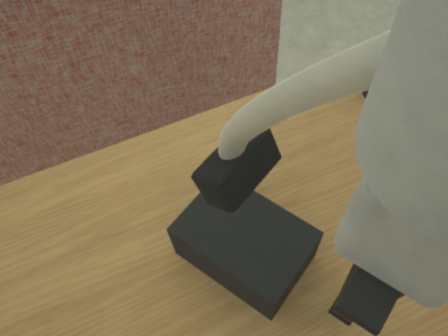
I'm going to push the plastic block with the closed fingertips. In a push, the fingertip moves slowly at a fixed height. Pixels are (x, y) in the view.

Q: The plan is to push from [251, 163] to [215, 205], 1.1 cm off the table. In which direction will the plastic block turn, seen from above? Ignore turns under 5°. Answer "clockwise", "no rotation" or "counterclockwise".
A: counterclockwise
